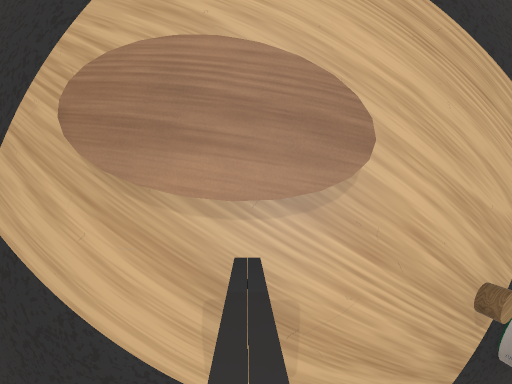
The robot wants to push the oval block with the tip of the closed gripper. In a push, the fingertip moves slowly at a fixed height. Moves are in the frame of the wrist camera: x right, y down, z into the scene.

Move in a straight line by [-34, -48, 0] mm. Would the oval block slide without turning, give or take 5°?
No.

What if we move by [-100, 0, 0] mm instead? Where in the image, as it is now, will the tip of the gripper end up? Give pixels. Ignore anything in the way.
[63, 253]

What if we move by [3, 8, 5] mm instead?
[254, 280]
